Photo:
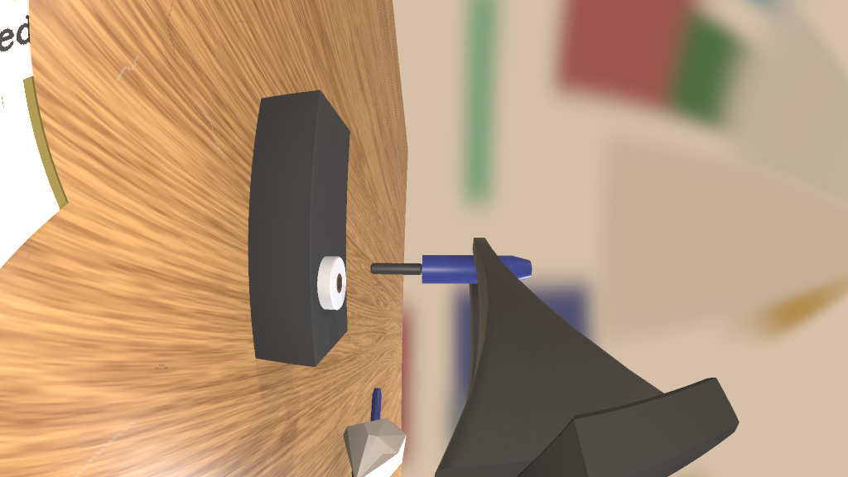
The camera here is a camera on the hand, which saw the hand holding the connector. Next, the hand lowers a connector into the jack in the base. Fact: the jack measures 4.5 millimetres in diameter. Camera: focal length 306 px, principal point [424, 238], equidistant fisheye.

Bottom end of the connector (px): [371, 268]
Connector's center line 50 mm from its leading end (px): [512, 269]
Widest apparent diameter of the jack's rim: 13 px
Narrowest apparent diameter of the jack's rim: 4 px
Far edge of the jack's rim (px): [341, 283]
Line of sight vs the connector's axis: 79°
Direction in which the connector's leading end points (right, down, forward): [-1.00, -0.01, 0.01]

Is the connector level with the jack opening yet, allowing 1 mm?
No
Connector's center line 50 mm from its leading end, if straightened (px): [512, 269]
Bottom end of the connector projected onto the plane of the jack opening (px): [343, 267]

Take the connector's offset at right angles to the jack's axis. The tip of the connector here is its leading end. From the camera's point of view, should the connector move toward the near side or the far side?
Toward the near side.

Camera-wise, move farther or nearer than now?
Nearer
